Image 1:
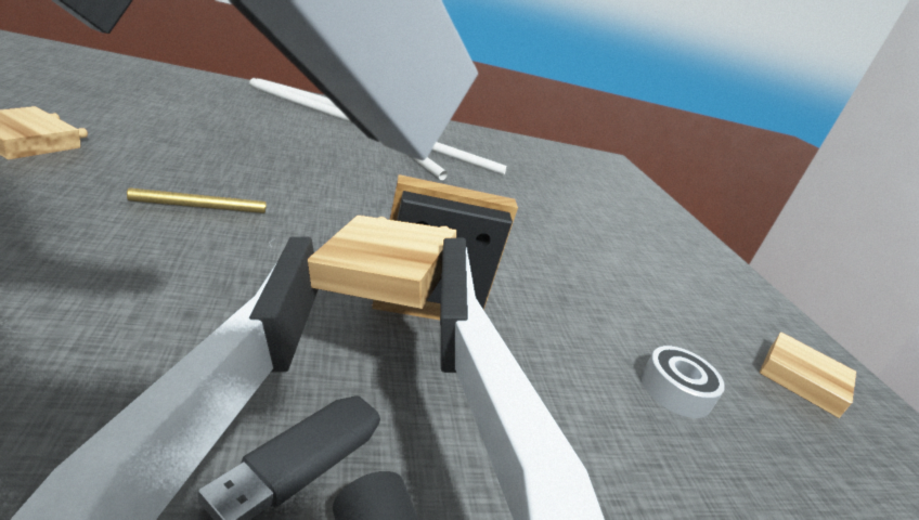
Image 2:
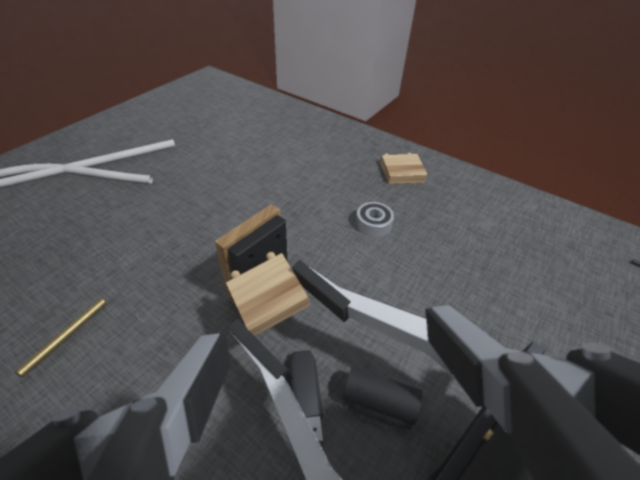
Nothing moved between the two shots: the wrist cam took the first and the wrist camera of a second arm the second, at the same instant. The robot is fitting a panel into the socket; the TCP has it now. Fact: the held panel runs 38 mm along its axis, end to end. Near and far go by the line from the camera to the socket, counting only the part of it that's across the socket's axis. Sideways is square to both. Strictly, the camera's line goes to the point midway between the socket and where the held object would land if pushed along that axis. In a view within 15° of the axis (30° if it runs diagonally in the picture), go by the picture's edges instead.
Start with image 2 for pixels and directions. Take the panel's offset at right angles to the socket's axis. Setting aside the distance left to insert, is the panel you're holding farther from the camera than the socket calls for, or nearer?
Nearer
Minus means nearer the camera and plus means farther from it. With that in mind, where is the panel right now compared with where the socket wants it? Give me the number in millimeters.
-9 mm
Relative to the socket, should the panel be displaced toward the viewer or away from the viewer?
Away from the viewer
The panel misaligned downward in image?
Yes
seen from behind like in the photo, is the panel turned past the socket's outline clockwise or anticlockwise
anticlockwise
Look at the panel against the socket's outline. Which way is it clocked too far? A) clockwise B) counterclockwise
B
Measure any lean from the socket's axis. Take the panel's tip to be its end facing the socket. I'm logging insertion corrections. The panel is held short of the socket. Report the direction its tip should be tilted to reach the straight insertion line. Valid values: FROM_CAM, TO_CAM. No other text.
TO_CAM
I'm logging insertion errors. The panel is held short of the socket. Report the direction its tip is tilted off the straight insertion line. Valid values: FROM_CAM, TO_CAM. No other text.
FROM_CAM
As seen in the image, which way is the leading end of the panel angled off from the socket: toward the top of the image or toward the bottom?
top
